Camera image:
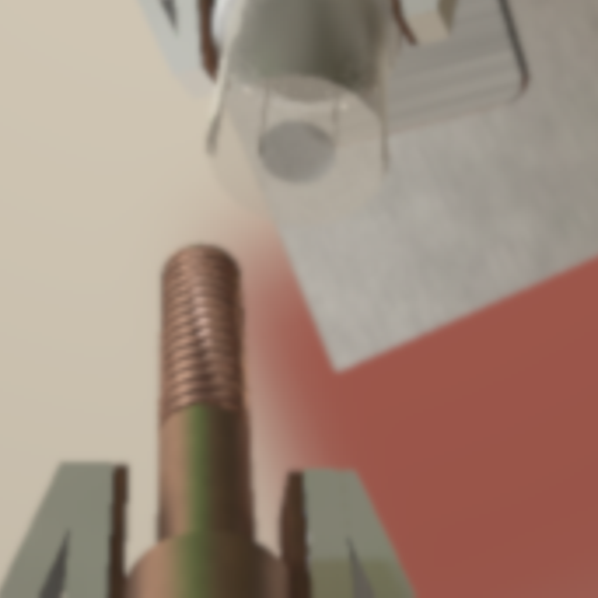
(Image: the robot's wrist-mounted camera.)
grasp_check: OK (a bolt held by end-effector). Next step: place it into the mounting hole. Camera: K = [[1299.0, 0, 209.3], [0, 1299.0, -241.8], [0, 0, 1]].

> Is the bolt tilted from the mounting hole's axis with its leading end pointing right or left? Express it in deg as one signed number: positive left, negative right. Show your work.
Leading end at (201, 274)
20 mm back along its center line: (206, 525)
If it were straight, that would be at (159, 524)
The difference has a component of 46.9 px right
At about 17.24 px/mm, that's 46.9 / 17.24 = 2.7 mm
Its tail end leans asin(2.7 / 20) = 8° that way, so its leading end points left
So: 8
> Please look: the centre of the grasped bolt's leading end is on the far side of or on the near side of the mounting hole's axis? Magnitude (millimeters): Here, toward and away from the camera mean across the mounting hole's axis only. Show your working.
Leading end at (201, 274), mounting hole at (297, 152)
Gap along the axis ≈ 18.2 mm
Pushed straight in, it lands at (227, 118)
Its miss has a component of 23.7 px to the near side
Scale that way ≈ 9.6 px/mm
Offset = 23.7 / 9.6 = 2.5 mm
So: 2.5 mm to the near side
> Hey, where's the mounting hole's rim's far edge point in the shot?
(292, 183)
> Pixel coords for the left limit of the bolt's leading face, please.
(161, 271)
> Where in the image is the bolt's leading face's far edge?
(197, 305)
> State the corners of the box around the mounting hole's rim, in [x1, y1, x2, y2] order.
[258, 120, 335, 183]
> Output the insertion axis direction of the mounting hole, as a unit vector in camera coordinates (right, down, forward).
[0.12, -0.36, 0.92]
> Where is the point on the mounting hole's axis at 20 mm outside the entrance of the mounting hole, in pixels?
(281, 332)
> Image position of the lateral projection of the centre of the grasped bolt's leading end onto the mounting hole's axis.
(283, 313)
